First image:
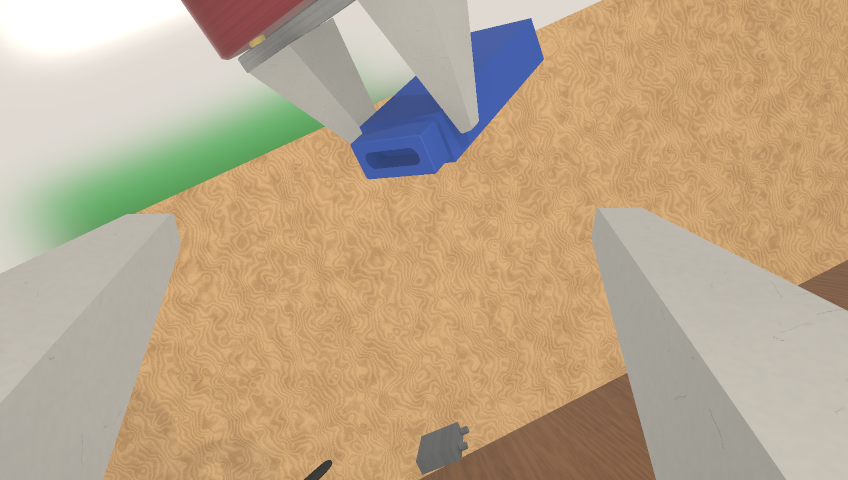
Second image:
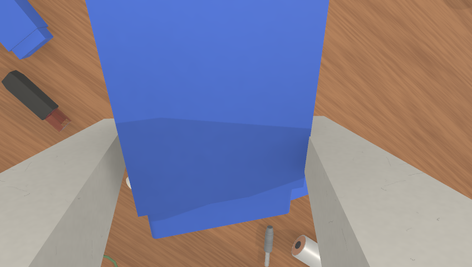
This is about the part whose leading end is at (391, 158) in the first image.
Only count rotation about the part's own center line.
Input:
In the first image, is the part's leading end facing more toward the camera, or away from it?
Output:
toward
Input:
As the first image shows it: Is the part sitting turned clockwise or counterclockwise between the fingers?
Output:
clockwise
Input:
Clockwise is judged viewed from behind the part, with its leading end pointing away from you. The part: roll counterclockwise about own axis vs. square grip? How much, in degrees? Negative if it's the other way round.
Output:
12
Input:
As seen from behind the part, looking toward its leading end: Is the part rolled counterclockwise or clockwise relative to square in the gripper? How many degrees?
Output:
12° counterclockwise
